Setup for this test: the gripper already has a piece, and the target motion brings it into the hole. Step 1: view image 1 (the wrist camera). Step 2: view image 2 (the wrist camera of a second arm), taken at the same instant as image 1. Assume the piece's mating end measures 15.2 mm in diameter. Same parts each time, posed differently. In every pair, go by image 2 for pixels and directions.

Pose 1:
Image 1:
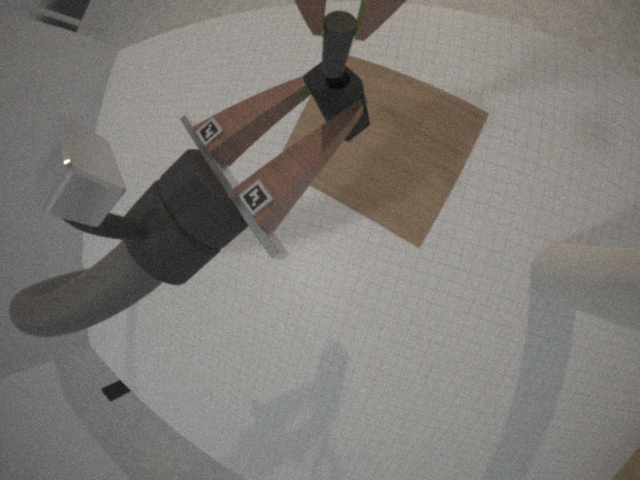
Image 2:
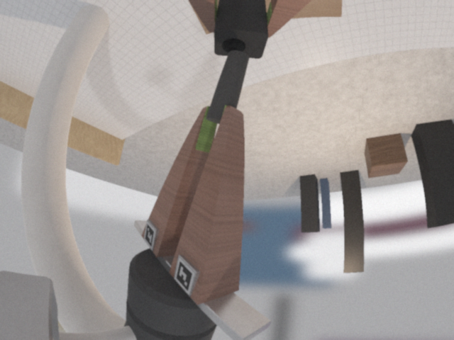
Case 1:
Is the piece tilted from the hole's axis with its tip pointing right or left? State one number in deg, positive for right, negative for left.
12.2
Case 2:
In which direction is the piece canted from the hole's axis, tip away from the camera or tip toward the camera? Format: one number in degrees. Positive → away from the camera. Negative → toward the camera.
-11.1
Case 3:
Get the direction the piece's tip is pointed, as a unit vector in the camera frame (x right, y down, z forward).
[0.26, -0.96, -0.07]

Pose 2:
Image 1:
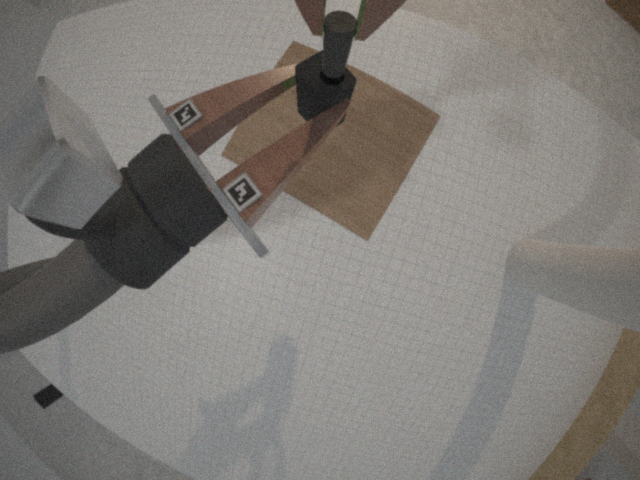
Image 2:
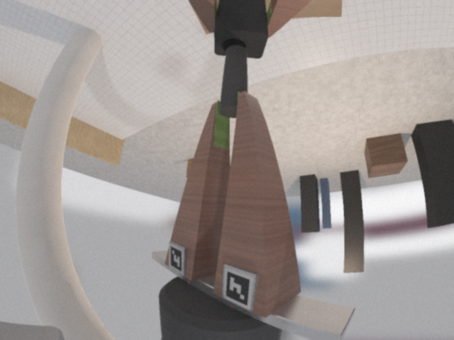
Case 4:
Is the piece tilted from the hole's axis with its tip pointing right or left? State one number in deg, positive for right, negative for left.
0.0
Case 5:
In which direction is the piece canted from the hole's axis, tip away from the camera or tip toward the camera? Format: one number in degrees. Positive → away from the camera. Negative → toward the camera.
0.6
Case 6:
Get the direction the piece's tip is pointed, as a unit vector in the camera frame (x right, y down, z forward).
[0.05, -0.99, 0.13]
